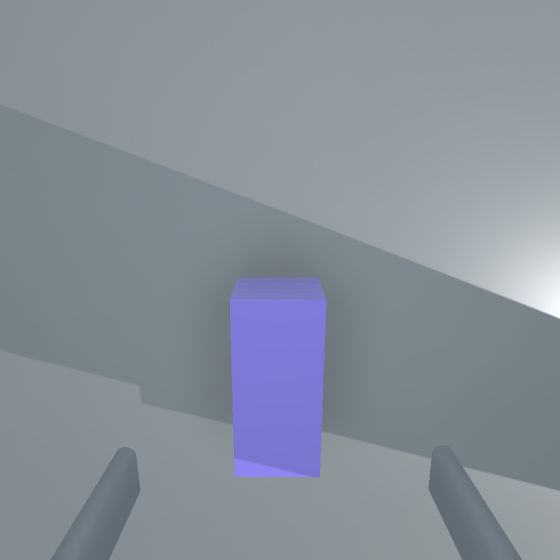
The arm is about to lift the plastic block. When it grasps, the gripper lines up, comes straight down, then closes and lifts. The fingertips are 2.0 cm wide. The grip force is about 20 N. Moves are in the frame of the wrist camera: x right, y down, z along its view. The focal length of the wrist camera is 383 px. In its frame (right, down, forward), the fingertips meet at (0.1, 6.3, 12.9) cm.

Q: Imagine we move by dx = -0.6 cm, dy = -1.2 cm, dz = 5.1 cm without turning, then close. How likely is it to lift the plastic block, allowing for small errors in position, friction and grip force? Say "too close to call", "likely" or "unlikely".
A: too close to call

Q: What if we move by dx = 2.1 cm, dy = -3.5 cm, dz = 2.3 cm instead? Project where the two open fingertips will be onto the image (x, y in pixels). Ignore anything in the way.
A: (214, 351) and (458, 349)

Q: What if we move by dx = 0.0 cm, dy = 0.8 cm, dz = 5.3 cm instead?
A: (180, 432) and (385, 430)

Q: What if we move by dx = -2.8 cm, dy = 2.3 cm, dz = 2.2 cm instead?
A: (89, 499) and (335, 498)

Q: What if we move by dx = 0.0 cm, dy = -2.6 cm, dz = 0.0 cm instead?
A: (139, 392) and (428, 390)

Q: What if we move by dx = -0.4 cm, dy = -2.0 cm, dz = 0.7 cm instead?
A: (136, 403) and (409, 401)

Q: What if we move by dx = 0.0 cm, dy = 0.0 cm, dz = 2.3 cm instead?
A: (160, 441) and (406, 439)

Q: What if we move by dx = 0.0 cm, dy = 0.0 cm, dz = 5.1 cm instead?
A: (179, 415) and (386, 414)

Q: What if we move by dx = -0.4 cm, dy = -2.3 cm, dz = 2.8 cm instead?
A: (155, 379) and (392, 377)
